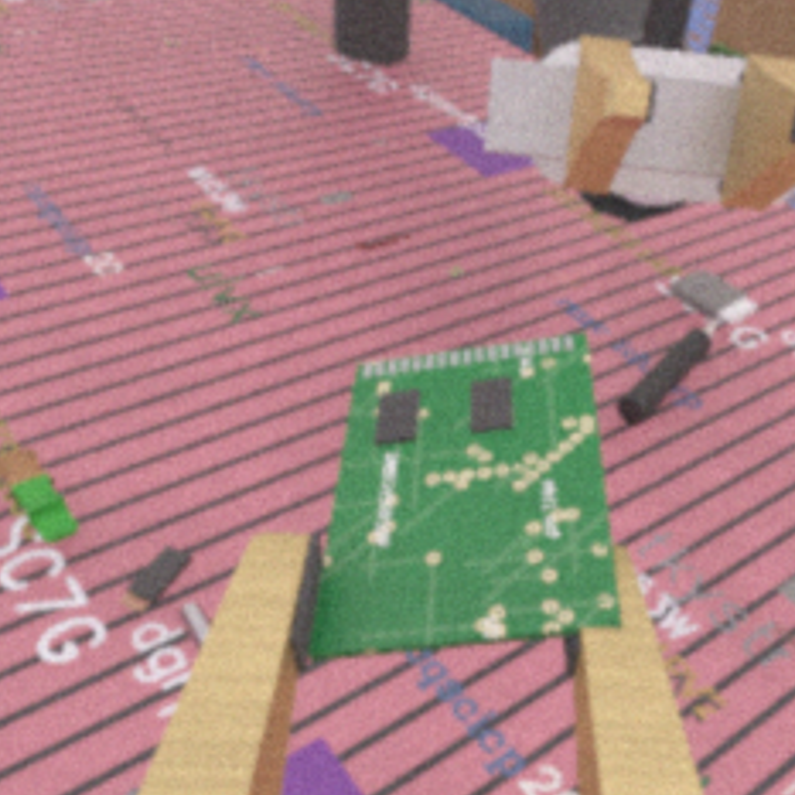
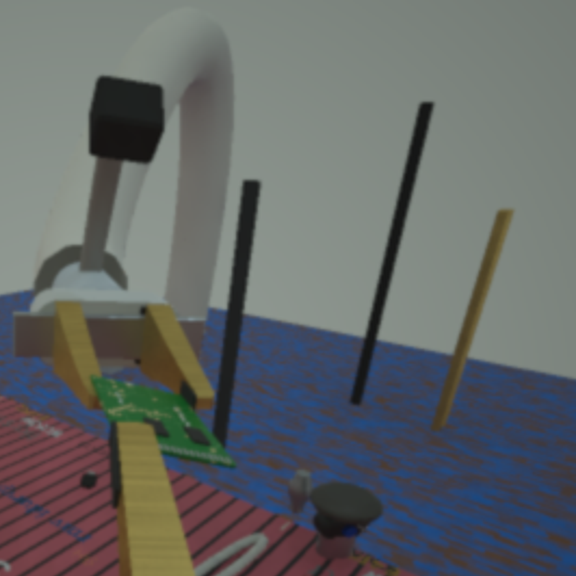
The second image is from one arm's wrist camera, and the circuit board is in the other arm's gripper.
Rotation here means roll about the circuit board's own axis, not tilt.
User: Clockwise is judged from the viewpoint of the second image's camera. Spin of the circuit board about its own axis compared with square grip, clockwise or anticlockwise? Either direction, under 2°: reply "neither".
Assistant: Clockwise

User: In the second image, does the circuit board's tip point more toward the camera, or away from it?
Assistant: Toward

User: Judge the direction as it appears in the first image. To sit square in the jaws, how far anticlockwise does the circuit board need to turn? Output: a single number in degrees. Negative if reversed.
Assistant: -12
